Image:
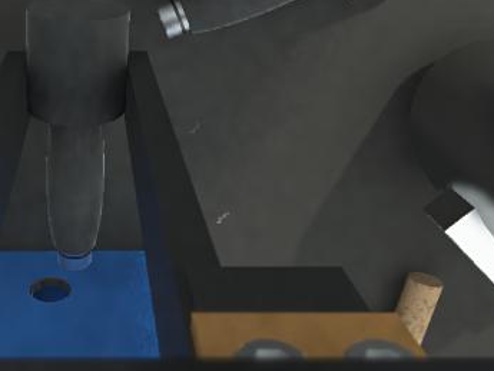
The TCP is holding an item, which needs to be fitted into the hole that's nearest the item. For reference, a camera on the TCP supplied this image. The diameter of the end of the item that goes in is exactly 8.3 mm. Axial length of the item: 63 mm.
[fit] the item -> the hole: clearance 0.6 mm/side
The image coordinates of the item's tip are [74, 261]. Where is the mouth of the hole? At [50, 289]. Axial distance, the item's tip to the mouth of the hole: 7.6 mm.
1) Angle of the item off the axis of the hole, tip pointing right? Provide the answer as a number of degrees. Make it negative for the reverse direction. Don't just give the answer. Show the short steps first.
Tip at [74, 261]
50 mm back along its center line: [76, 67]
If it were straight, that would be at [73, 64]
The difference has a component of 3.3 px right
At about 4.53 px/mm, that's 3.3 / 4.53 = 0.7 mm
Its back end leans asin(0.7 / 50) = 1° that way, so its tip points left
=> -1
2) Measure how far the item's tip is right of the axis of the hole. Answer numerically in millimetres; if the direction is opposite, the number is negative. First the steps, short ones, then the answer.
Tip at [74, 261], hole at [50, 289]
Gap along the axis ≈ 7.6 mm
Pushed straight in, it lands at [74, 287]
Its miss has a component of 23.7 px right
Scale that way ≈ 4.04 px/mm
Offset = 23.7 / 4.04 = 5.9 mm
=> +5.9
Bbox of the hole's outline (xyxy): [31, 278, 69, 301]
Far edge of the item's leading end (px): [73, 251]
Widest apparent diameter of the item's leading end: 32 px
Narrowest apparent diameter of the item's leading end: 19 px
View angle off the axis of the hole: 55°
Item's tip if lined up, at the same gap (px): [50, 262]
